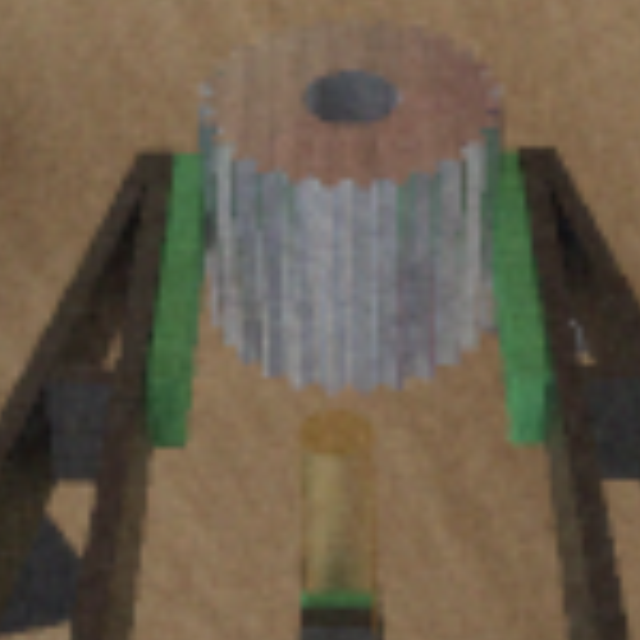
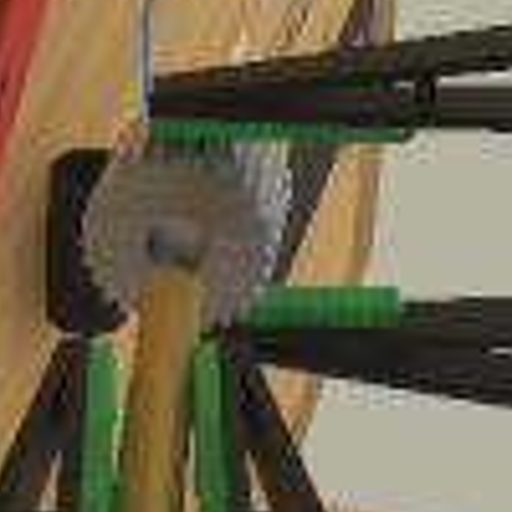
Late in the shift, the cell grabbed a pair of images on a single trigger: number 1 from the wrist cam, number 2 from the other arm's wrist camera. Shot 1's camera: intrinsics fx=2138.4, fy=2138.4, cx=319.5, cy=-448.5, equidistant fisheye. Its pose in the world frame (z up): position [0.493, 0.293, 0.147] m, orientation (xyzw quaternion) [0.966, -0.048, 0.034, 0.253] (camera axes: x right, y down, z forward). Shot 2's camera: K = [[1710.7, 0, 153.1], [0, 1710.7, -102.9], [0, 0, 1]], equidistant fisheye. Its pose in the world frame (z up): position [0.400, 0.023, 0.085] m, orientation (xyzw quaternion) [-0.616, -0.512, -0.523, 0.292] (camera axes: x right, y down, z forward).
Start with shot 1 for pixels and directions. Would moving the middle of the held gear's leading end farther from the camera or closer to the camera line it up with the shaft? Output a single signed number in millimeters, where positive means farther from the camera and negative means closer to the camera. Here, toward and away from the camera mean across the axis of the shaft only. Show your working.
Shot 1: leading end at [351, 299], shaft at [335, 433]
Shot 2: leading end at [176, 248], shaft at [172, 293]
Let g be the gap along the axis, d the offset away from shot 1's camera, and s the offset to the right in shot 1
s ≈ 1.5 mm
In shot 1 it looks 9.9 mm out along the axis: 0.79 g + 0.62 d = 9.9
In shot 2 it looks -0.1 mm across the axis (right is positive): -1.0 d + 0.08 s = -0.1
Solving: g = 12.4 mm, d = 0.2 mm
Answer: -0.2
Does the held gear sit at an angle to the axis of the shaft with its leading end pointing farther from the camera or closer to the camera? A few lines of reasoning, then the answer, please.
Leading end at [351, 299]
10 mm back along its center line: [351, 192]
If it were straight, that would be at [348, 184]
The difference has a component of 7.4 px closer to the camera
At about 7.27 px/mm, that's 7.4 / 7.27 = 1.0 mm
Its back end leans asin(1.0 / 10) = 6° that way, so its leading end points farther from the camera
Answer: Farther
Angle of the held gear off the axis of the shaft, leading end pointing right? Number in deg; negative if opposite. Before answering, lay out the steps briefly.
Leading end at [351, 299]
10 mm back along its center line: [351, 192]
If it were straight, that would be at [348, 184]
The difference has a component of 2.3 px right
At about 14.12 px/mm, that's 2.3 / 14.12 = 0.2 mm
Its back end leans asin(0.2 / 10) = 1° that way, so its leading end points left
Answer: -1
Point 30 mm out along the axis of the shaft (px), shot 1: [324, 95]
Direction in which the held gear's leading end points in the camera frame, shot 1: [0.01, 0.94, 0.35]
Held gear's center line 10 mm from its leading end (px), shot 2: [190, 208]
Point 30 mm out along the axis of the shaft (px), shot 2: [187, 165]
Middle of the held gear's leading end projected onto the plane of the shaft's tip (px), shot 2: [169, 306]
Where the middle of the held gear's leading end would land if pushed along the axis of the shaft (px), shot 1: [355, 430]
